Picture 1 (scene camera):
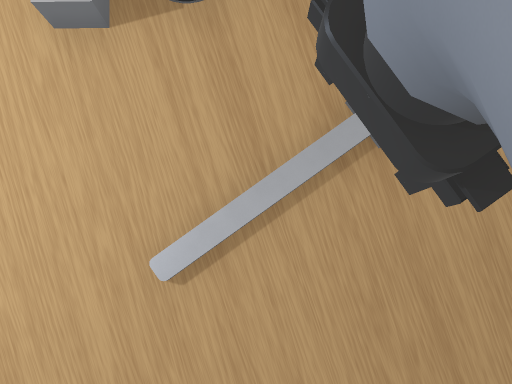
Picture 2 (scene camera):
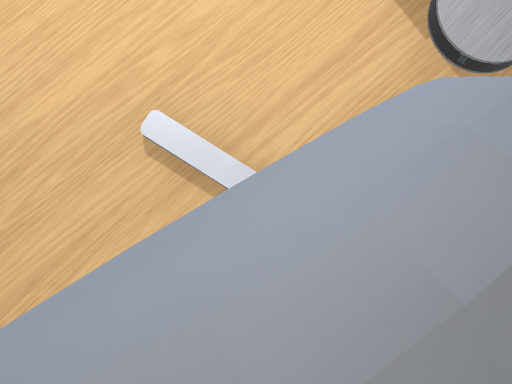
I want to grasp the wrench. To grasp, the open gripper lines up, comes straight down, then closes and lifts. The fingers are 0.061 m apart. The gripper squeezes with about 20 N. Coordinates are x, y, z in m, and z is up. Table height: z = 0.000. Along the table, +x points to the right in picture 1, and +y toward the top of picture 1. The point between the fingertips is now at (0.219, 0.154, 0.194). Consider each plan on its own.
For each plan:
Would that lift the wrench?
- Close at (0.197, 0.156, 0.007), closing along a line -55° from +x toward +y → Yes
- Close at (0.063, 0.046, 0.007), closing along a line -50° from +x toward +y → No
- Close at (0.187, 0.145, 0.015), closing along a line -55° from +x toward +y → No
